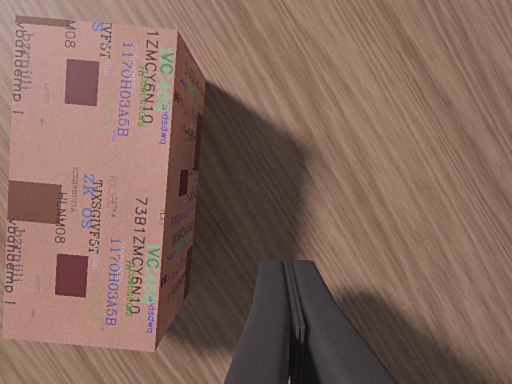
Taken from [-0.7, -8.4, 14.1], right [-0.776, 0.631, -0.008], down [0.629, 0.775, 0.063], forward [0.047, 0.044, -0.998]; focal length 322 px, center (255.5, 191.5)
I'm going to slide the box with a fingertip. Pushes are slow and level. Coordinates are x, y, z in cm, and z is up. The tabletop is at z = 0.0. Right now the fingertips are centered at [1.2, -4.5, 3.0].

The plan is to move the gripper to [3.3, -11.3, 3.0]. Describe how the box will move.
It slides along with almost no turn.

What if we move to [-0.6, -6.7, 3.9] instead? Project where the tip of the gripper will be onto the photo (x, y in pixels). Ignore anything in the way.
[288, 215]

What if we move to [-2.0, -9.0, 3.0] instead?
[276, 134]

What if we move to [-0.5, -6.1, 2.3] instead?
[292, 223]

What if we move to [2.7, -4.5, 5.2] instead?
[251, 353]
